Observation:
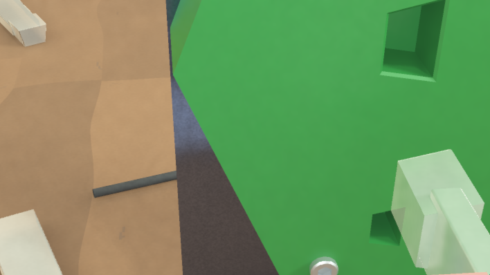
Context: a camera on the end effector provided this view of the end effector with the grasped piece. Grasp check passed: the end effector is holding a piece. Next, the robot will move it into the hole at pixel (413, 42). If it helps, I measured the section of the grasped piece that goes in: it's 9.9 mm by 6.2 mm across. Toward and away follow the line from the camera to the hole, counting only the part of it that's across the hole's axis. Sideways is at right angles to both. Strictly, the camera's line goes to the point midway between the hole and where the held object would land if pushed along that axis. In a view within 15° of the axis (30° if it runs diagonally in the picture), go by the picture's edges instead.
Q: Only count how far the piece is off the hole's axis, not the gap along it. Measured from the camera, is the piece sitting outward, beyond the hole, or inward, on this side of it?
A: Outward

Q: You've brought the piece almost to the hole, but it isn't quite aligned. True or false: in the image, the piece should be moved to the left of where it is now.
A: False
